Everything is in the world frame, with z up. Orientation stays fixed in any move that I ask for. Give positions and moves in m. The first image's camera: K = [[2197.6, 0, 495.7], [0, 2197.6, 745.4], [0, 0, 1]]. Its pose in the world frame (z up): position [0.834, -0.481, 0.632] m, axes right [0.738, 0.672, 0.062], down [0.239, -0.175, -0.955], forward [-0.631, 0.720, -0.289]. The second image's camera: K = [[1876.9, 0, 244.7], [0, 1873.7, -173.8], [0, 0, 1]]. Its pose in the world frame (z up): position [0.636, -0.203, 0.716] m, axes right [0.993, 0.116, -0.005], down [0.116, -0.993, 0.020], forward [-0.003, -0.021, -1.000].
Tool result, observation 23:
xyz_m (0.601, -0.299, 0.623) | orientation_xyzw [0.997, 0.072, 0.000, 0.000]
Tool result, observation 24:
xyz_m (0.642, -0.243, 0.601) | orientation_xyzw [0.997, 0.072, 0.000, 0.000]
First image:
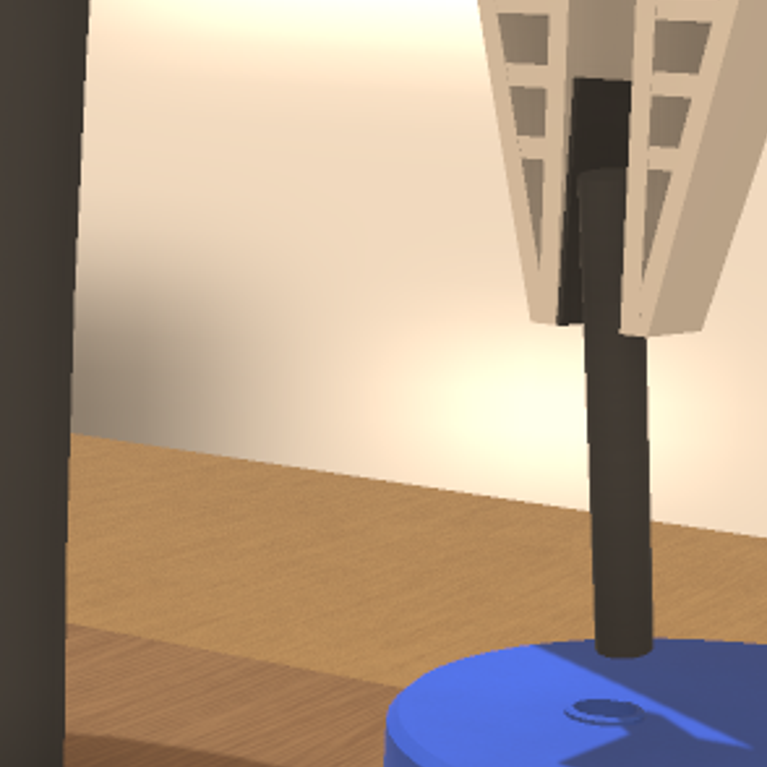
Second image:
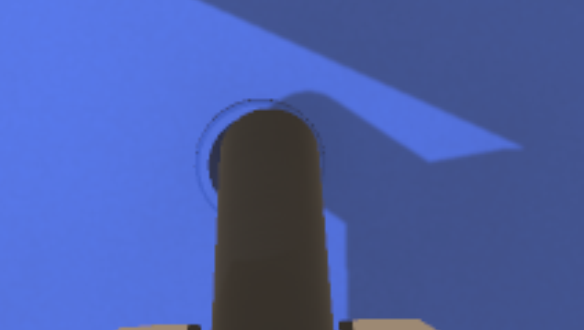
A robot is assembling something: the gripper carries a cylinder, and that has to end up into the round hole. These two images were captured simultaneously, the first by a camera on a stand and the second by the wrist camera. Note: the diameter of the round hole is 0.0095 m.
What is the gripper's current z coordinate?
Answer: 0.601 m
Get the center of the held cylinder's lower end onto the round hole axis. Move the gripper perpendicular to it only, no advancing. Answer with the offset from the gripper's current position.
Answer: (0.000, -0.003, 0.000)
